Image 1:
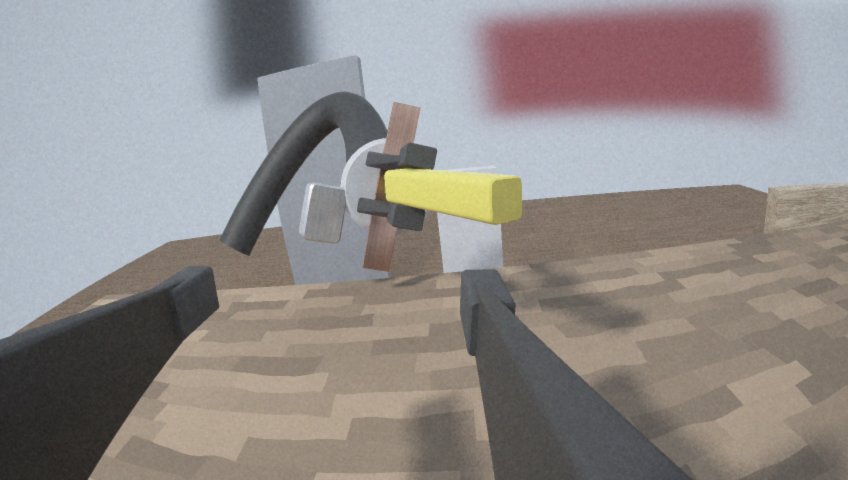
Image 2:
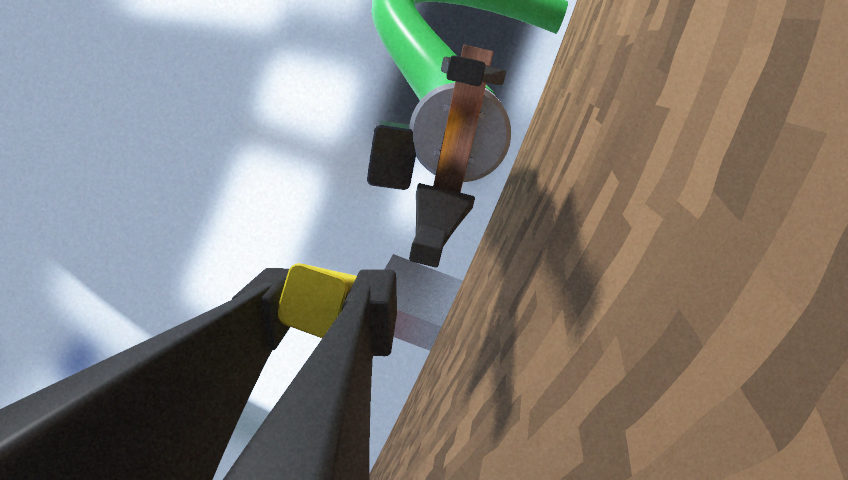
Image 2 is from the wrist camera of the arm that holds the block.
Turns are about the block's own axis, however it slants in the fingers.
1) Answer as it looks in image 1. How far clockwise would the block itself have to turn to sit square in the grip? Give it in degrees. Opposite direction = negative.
17
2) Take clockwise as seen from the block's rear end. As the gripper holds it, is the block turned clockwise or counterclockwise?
clockwise
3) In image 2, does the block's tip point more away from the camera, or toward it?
away
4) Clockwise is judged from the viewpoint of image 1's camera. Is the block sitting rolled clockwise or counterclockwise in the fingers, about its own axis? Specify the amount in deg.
17° counterclockwise
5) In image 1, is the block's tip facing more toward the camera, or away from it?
toward
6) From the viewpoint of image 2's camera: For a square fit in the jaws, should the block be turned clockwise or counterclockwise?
counterclockwise
